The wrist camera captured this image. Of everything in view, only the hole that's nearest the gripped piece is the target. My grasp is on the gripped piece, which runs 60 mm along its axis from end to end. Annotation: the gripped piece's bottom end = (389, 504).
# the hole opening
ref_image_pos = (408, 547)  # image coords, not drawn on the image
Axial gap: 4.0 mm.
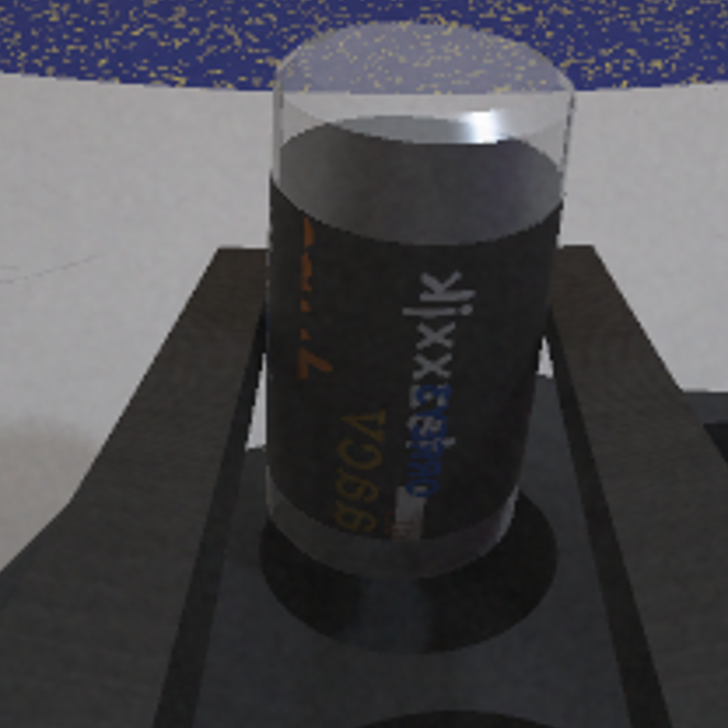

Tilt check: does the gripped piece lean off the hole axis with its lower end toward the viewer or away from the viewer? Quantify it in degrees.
Away, 0.3°
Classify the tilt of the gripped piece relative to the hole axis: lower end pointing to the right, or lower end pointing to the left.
Left
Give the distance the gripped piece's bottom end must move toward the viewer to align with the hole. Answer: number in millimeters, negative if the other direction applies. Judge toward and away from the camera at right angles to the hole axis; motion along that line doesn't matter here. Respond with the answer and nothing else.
4
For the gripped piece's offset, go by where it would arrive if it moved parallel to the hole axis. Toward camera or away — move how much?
4 mm toward the camera.
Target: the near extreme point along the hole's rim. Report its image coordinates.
(407, 654)
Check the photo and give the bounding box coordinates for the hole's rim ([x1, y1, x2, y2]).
[260, 457, 557, 654]
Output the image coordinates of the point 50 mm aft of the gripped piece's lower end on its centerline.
(419, 157)
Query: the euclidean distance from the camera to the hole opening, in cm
13.1 cm
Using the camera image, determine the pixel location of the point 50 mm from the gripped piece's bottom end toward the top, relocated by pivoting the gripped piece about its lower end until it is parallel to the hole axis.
(396, 154)
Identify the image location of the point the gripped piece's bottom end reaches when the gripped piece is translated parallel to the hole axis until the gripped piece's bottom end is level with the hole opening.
(388, 525)
